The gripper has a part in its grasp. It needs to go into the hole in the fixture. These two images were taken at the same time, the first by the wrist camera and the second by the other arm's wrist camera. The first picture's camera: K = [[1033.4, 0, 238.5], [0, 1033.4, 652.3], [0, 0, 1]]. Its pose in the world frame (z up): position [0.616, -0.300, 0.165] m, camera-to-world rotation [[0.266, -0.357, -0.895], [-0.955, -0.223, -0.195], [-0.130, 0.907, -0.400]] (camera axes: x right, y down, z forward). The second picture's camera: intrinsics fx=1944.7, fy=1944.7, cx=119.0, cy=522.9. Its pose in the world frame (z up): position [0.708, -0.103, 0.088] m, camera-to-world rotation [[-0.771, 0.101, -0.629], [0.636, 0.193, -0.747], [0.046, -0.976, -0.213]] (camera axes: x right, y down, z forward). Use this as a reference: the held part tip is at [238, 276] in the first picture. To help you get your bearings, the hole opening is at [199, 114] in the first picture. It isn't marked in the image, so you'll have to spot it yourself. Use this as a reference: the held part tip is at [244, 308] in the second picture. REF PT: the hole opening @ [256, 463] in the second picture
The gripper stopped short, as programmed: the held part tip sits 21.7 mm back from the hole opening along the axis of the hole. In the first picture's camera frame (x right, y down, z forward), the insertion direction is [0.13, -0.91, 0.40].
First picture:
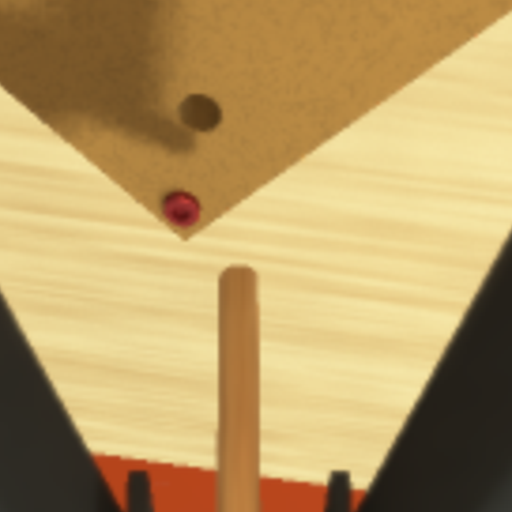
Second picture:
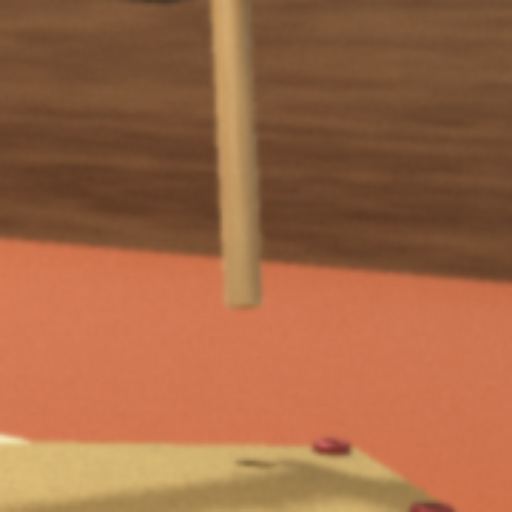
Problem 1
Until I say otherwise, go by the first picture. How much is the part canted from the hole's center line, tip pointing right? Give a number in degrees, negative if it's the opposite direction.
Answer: -8
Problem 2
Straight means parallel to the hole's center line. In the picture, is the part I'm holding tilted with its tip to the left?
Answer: Yes
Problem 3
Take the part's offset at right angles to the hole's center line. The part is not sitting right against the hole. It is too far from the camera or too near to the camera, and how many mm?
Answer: Too far from the camera, by 6 mm.
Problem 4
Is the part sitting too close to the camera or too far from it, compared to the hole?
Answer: Too far
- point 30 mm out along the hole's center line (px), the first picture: [166, 273]
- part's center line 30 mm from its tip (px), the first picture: [238, 456]
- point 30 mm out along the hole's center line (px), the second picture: [269, 259]
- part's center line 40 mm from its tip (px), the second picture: [232, 37]
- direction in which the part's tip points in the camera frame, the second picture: [0.05, 0.99, 0.13]
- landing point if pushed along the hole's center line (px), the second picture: [235, 448]
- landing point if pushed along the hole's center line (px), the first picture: [257, 166]
